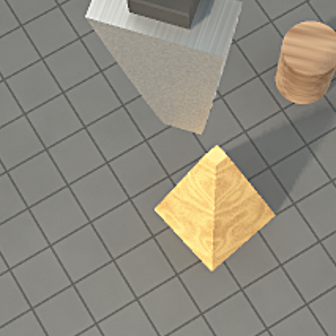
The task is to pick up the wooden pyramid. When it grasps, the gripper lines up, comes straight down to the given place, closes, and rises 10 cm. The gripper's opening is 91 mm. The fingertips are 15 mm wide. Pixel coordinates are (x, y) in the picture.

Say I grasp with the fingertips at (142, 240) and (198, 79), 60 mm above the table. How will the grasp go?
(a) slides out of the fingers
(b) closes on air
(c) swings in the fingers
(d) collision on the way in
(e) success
b
